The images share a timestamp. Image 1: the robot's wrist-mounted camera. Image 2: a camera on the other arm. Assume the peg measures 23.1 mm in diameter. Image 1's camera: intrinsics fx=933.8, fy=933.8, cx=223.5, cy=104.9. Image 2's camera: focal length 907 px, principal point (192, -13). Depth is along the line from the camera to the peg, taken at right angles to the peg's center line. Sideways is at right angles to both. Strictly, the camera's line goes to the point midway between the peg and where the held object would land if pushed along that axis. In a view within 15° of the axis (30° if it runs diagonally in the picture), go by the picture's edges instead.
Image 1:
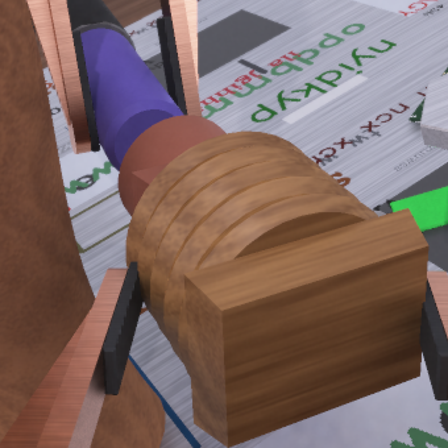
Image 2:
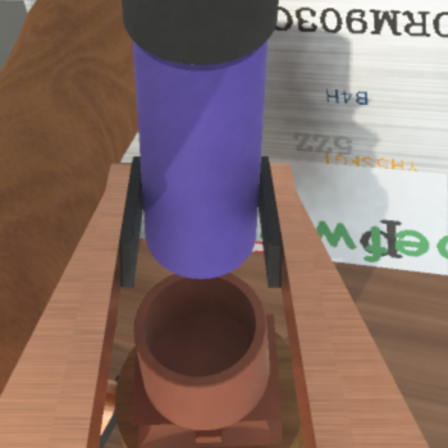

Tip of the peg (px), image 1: (149, 142)
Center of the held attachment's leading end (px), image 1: (177, 172)
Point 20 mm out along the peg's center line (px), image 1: (172, 178)
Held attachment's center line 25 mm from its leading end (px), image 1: (220, 222)
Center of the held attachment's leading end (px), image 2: (199, 323)
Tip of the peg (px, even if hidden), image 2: (200, 236)
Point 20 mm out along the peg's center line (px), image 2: (200, 291)
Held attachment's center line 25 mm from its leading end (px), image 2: (208, 383)
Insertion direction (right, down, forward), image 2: [-0.01, -0.79, -0.62]
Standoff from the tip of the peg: 25.4 mm
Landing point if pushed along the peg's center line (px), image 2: (199, 254)
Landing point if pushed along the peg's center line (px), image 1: (147, 127)
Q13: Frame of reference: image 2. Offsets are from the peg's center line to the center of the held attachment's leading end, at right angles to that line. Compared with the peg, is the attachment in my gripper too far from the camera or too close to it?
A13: It's too close to the camera.
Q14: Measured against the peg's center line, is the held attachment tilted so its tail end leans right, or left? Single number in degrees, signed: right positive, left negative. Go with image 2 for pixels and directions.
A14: 4.5
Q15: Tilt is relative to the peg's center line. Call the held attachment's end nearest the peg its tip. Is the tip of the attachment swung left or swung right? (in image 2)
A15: It's swung left.
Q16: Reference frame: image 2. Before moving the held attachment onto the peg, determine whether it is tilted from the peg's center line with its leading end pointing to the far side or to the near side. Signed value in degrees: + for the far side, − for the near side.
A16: 1.0
